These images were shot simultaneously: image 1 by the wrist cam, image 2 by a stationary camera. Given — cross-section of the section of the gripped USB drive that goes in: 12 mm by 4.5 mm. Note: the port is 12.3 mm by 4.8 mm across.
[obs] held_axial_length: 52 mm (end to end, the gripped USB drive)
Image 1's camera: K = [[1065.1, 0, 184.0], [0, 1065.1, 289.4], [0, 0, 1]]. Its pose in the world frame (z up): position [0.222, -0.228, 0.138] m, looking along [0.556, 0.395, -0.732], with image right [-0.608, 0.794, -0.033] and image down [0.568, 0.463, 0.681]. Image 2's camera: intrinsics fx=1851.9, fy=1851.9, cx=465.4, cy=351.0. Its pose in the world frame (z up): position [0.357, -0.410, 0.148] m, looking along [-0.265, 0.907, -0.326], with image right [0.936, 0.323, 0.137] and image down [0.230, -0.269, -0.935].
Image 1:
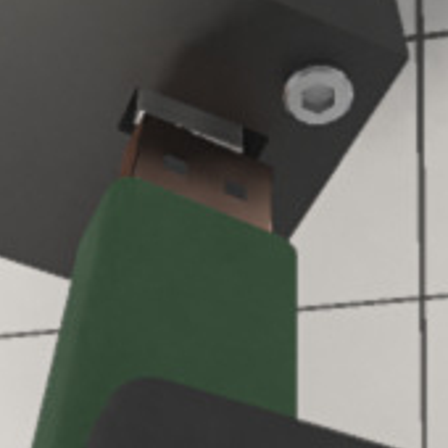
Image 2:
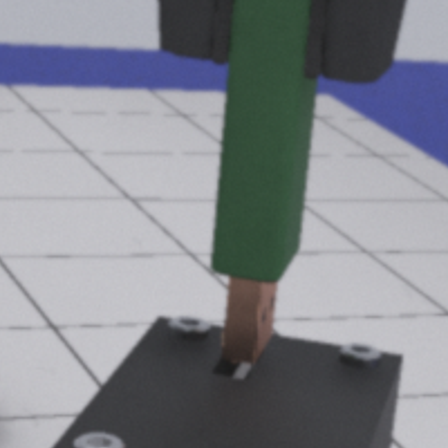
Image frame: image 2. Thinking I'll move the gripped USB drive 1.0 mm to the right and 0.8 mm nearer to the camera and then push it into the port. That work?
Not yet. That move goes the wrong way. Tilt the gripped USB drive's back end 3° further from the camera, pivoting on its leading end. Move the gripped USB drive 1.0 mm to the left and 0.8 mm nearer to the camera. Then slide it straight in.
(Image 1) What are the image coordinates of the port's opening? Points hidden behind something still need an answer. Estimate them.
(193, 133)
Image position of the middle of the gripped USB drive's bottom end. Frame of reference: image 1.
(198, 157)
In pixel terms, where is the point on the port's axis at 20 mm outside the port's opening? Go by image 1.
(185, 293)
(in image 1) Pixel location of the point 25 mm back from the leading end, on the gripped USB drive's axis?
(173, 370)
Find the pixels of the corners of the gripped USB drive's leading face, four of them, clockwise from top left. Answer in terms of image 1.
(144, 109), (274, 165), (250, 202), (123, 150)
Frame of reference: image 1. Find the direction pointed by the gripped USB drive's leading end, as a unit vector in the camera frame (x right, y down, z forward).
[0.08, -0.67, 0.74]
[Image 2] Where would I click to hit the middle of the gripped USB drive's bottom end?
(247, 346)
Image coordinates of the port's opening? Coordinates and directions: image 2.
(238, 361)
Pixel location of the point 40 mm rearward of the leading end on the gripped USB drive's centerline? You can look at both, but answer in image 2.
(276, 50)
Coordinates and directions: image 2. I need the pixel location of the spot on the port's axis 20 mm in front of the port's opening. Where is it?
(253, 216)
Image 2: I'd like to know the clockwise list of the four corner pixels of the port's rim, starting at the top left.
(230, 343), (265, 349), (247, 379), (210, 373)
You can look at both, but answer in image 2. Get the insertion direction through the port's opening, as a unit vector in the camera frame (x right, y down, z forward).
[-0.14, 0.94, 0.33]
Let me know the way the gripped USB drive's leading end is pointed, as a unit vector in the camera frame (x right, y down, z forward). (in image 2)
[-0.13, 0.92, 0.37]
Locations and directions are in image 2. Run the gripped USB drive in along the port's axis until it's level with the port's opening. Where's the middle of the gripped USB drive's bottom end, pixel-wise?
(245, 359)
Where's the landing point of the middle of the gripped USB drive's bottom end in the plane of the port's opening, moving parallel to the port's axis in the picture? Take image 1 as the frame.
(199, 144)
